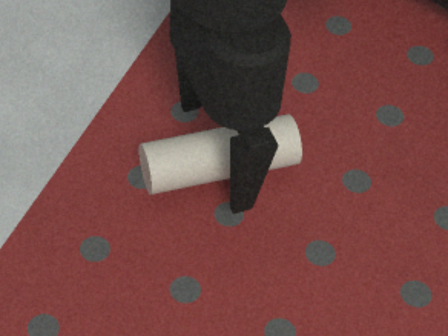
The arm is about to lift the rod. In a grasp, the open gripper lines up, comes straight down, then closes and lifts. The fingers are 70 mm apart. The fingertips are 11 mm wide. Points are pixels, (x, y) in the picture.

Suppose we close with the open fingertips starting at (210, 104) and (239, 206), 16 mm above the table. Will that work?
Yes.
